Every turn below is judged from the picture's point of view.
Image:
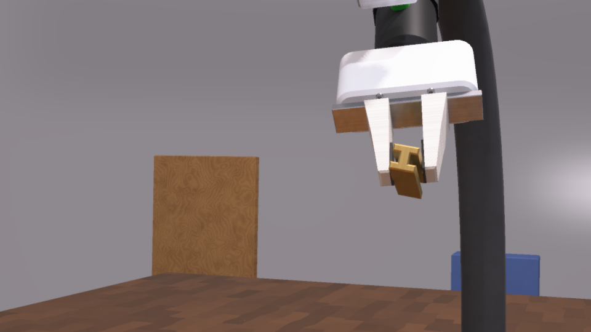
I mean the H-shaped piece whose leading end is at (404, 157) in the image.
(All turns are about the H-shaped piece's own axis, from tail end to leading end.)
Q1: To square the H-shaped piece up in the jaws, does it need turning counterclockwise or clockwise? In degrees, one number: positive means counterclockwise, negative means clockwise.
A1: 16

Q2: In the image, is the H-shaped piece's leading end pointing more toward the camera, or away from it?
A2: toward

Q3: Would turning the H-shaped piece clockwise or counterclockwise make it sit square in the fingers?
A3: counterclockwise
